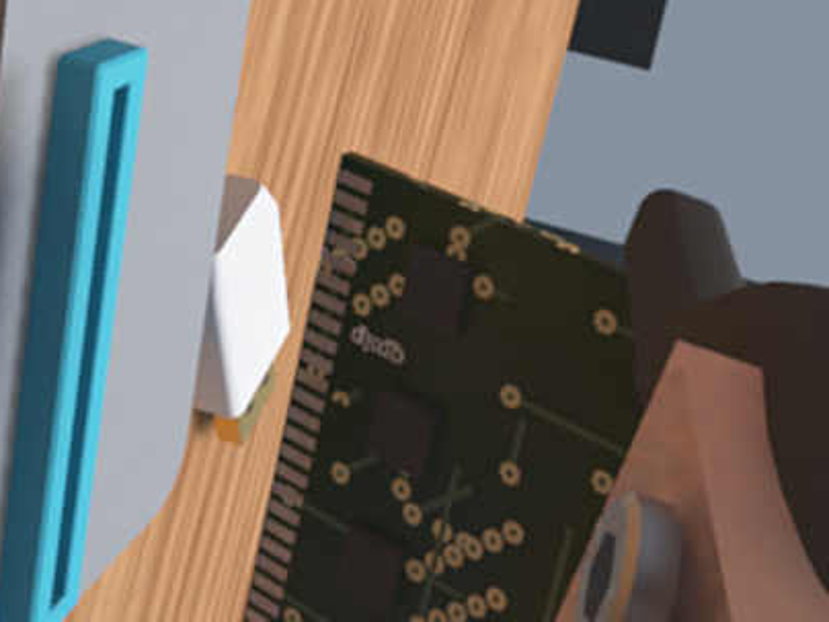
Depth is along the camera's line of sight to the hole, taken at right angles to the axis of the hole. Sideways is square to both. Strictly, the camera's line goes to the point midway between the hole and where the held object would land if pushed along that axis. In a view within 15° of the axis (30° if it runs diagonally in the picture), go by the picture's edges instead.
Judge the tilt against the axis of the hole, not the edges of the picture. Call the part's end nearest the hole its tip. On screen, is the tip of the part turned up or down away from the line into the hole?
up
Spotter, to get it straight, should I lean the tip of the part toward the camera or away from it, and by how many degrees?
Toward the camera, 12°
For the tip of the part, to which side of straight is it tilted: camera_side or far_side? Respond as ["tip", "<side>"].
["tip", "far_side"]
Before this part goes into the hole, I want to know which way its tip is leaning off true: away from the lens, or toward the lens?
Away from the lens
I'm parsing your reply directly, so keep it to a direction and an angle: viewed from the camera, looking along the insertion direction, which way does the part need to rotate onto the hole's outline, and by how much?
counterclockwise 3°
